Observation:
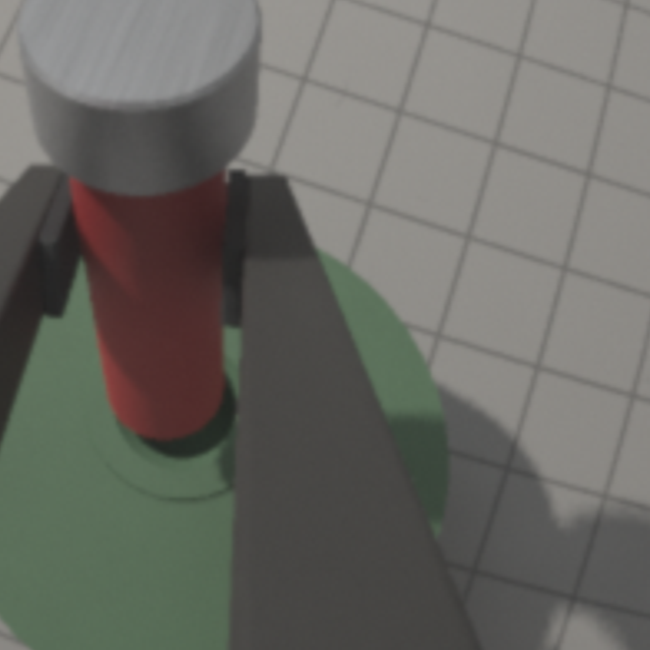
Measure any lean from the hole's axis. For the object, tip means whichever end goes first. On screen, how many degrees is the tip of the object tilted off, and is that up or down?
22°, down

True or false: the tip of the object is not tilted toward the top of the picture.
True

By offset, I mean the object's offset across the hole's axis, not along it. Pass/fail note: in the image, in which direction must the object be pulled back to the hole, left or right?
Right
